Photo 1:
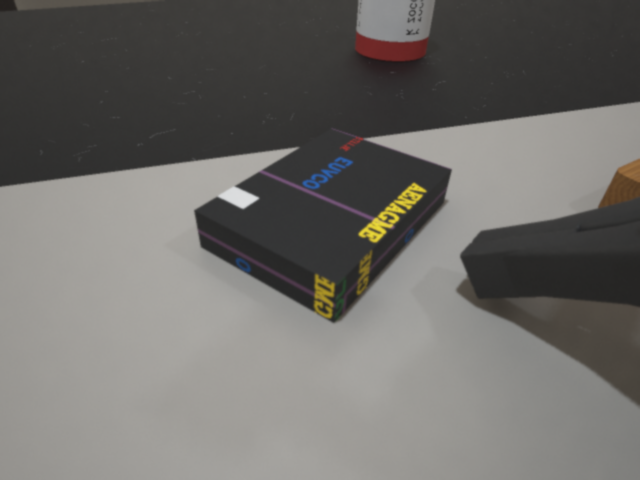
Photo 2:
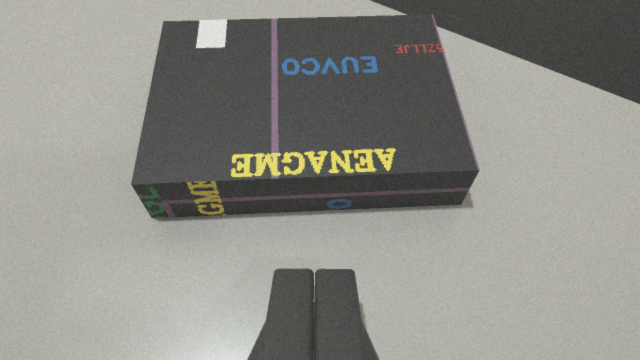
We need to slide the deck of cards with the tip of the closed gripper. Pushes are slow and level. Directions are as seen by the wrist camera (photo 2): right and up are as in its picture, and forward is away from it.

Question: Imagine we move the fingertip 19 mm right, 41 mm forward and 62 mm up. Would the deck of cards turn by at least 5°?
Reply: Yes.

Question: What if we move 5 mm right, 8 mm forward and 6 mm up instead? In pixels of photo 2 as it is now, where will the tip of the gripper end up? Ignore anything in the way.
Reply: (336, 270)
